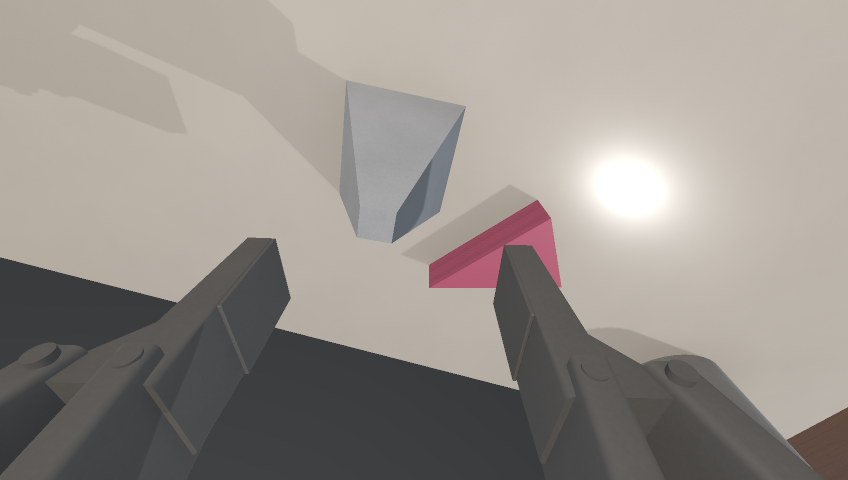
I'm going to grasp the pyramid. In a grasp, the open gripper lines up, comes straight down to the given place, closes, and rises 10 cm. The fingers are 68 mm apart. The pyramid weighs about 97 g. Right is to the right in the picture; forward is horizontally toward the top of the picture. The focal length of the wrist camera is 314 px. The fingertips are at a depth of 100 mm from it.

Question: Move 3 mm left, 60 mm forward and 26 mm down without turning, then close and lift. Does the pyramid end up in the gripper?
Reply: No.
